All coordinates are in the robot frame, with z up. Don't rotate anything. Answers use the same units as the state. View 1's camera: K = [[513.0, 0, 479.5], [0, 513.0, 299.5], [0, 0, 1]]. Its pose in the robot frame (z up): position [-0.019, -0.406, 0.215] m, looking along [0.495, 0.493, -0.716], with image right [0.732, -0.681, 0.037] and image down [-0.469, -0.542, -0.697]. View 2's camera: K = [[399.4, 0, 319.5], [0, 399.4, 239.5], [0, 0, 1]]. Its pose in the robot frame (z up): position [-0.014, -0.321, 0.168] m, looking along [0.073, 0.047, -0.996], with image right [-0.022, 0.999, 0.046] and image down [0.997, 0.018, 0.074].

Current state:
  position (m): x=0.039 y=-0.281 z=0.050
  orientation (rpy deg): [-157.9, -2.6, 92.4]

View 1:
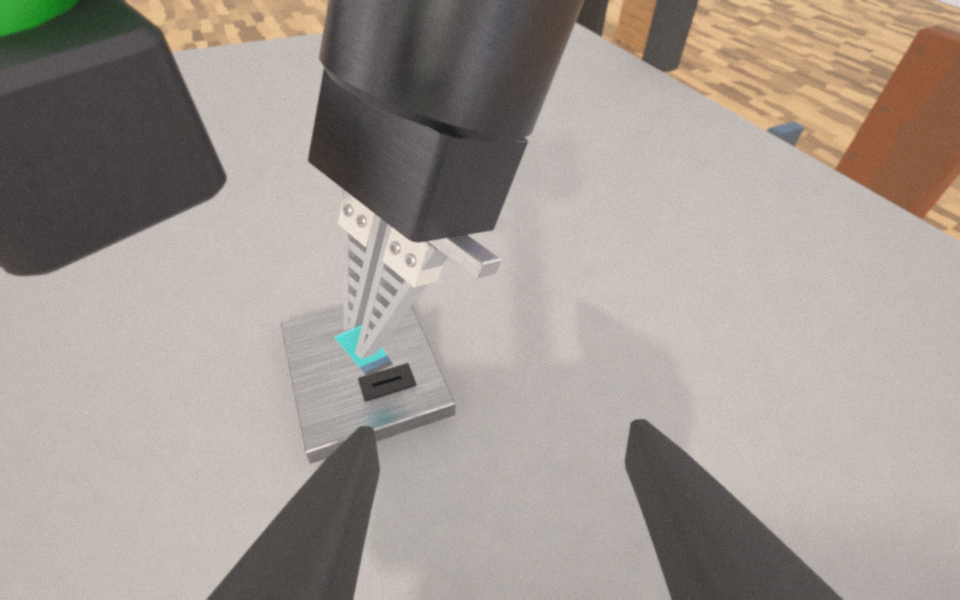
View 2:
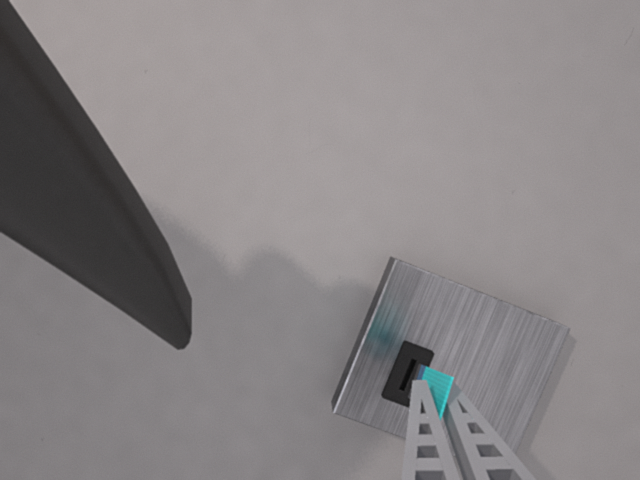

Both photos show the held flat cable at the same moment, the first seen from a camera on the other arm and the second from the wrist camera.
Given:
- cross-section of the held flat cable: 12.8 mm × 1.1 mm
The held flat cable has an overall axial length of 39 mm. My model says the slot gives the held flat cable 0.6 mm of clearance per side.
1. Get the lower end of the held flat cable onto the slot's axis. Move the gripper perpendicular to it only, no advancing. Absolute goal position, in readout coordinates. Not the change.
x=0.042 y=-0.280 z=0.050
